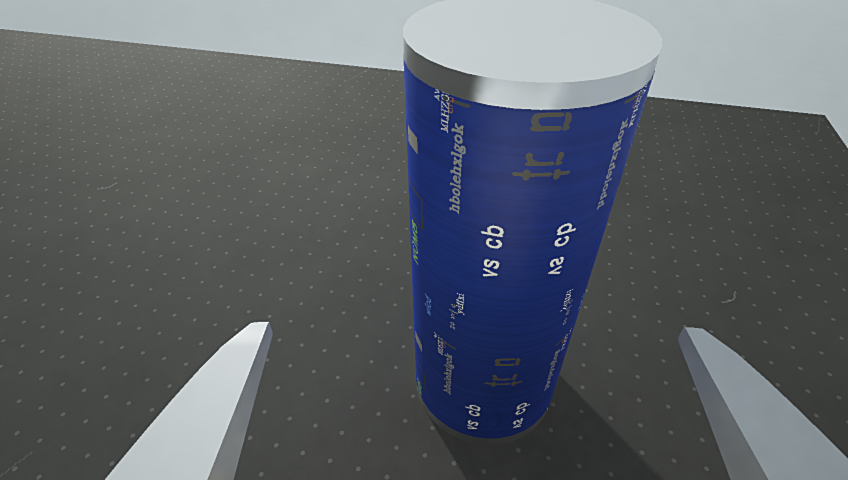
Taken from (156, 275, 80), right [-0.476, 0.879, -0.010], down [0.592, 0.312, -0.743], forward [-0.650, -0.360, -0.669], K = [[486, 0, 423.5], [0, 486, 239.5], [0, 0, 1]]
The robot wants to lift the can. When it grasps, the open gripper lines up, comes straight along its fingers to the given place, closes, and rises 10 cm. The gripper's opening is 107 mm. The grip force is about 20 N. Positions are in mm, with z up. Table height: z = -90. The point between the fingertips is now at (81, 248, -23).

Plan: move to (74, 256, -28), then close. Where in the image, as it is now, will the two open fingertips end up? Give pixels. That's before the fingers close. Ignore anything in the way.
(314, 331) and (711, 336)

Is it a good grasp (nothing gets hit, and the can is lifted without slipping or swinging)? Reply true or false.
false
